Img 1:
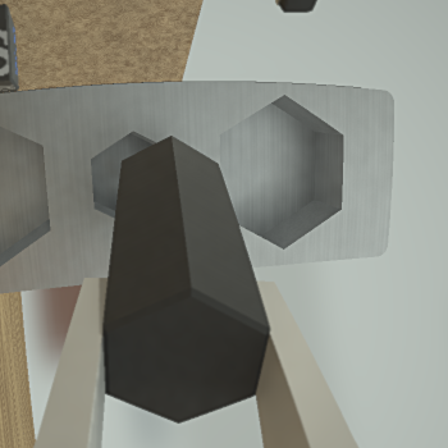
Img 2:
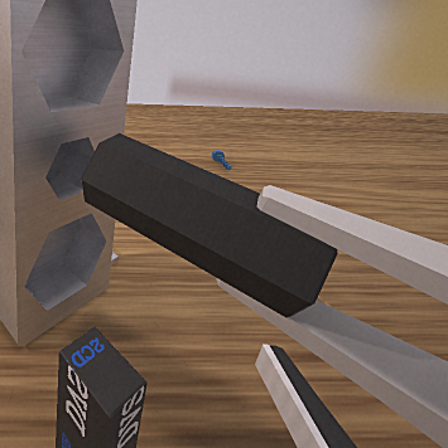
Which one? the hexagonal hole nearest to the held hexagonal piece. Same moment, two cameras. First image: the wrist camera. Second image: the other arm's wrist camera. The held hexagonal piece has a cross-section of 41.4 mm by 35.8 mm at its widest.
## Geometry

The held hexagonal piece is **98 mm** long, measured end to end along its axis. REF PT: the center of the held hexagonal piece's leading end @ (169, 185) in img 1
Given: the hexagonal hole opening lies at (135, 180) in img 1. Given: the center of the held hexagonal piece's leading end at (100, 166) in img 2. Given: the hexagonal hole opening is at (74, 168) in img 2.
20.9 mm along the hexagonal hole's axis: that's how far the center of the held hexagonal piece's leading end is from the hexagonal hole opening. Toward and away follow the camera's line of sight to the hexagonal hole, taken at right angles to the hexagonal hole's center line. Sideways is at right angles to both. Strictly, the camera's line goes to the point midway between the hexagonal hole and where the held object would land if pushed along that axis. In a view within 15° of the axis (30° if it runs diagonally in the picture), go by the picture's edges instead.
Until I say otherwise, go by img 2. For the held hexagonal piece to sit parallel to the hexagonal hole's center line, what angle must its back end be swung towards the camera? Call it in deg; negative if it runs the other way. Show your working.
If it were straight, the held hexagonal piece would be seen about 51° from end-on
It's seen about 70° from end-on
Its back end leans 70 - 51 = 19° away from the camera, so its leading end points towards the camera
Answer: 19
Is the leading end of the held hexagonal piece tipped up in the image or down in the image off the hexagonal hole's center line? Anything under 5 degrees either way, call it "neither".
neither
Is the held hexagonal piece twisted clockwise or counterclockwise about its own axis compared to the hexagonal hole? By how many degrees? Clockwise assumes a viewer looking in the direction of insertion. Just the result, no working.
2 degrees clockwise
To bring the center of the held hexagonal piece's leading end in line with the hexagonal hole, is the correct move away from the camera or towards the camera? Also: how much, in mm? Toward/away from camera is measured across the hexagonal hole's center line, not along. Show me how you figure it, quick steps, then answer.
Leading end at (100, 166), hexagonal hole at (74, 168)
Gap along the axis ≈ 20.9 mm
Pushed straight in, it lands at (74, 154)
Its miss has a component of 5.6 px towards the camera
Scale that way ≈ 1.17 px/mm
Offset = 5.6 / 1.17 = 4.8 mm
Answer: 4.8 mm away
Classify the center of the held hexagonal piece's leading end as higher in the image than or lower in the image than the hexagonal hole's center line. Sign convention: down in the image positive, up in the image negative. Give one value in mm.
-7.9
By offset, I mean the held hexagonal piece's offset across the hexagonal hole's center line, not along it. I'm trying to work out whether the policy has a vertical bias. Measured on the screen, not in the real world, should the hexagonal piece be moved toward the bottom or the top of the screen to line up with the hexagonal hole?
Bottom
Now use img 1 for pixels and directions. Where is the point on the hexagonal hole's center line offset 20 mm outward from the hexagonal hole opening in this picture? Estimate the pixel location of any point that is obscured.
(144, 186)
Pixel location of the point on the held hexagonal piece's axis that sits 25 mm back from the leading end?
(171, 215)
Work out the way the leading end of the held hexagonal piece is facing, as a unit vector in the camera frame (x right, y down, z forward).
[0.01, -0.60, 0.80]
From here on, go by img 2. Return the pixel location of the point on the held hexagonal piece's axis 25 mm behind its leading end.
(142, 187)
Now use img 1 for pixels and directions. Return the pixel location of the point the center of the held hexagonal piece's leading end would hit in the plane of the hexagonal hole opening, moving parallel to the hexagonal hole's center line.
(157, 179)
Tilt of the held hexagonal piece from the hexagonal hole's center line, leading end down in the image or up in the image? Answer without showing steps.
up
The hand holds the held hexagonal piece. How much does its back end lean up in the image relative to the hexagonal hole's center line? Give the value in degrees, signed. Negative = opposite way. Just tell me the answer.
-16
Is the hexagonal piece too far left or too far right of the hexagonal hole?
right
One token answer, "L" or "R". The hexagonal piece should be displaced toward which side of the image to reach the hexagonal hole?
L
